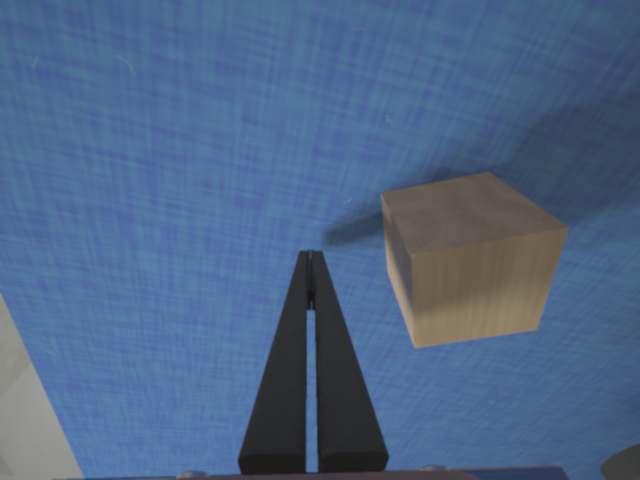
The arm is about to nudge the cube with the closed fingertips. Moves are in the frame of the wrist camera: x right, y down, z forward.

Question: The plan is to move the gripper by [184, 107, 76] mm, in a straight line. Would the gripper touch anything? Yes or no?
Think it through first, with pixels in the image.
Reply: Path of the gripper's tip: [310, 258] to [591, 411]
Height above the table: 8 mm to 8 mm
After 33 mm, a finger hits the cube at [415, 341].
Answer: Yes
